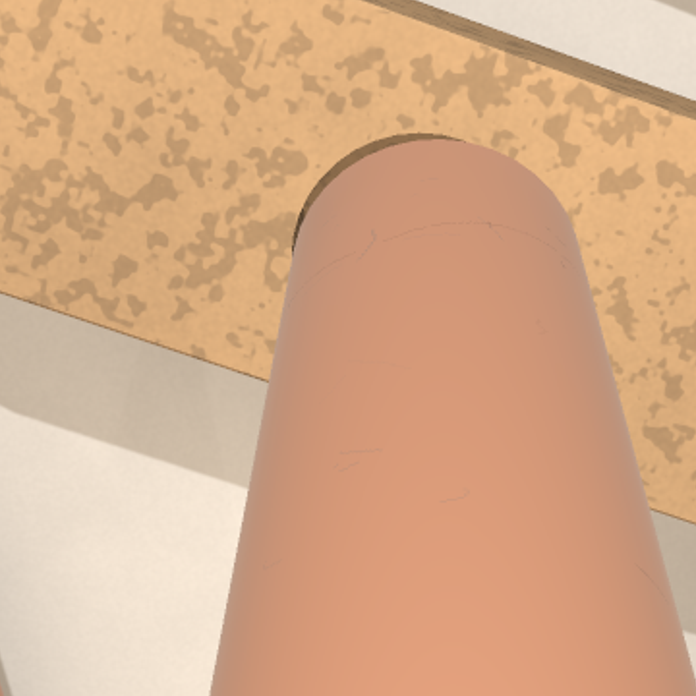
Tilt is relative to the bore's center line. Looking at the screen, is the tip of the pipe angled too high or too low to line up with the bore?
Too high
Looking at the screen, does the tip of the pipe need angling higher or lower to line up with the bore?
Lower
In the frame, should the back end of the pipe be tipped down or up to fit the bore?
up
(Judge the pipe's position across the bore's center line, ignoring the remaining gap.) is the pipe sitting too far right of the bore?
yes
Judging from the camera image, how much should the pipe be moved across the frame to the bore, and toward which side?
0.9 mm toward the left
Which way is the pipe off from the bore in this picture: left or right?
right
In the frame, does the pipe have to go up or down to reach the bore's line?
It has to go down in the frame.
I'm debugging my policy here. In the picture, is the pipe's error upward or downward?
Upward
